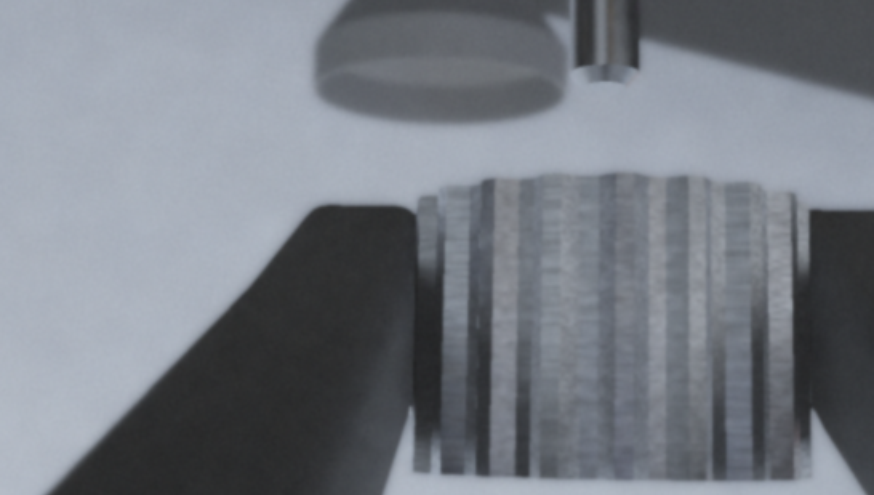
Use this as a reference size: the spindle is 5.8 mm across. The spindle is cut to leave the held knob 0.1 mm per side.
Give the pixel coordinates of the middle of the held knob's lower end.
(610, 207)

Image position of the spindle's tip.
(604, 87)

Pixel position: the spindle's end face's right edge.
(626, 87)

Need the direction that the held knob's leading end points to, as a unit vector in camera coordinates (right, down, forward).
[0.02, -0.99, 0.15]

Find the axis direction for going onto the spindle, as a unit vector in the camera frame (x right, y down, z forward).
[0.01, -0.98, 0.17]

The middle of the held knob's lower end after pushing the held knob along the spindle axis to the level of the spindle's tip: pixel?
(609, 60)

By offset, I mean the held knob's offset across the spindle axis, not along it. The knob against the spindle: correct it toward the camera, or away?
away

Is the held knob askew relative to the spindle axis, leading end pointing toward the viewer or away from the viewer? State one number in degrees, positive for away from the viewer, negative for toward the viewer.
-1

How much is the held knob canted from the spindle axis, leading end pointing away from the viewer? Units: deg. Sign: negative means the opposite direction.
-1

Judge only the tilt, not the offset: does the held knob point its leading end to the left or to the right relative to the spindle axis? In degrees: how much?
right, 1°
